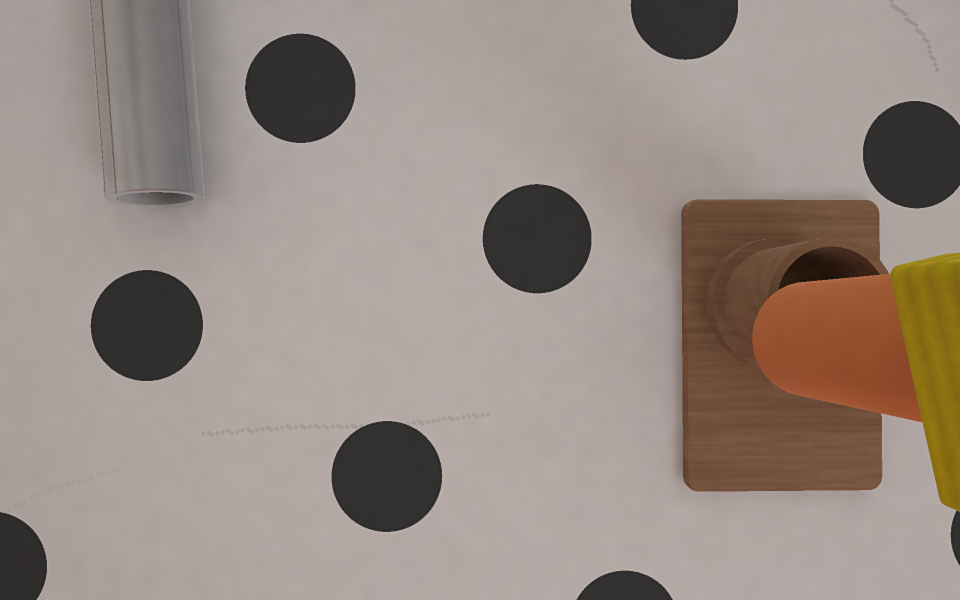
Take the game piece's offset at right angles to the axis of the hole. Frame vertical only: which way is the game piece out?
Toward the bottom

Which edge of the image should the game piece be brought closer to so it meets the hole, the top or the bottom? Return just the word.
top

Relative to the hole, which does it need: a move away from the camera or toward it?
away

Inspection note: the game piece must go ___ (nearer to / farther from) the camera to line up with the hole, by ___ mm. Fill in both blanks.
Farther from, 5.6 mm

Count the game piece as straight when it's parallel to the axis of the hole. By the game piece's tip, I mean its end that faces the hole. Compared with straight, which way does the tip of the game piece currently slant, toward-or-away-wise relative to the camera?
Toward the camera
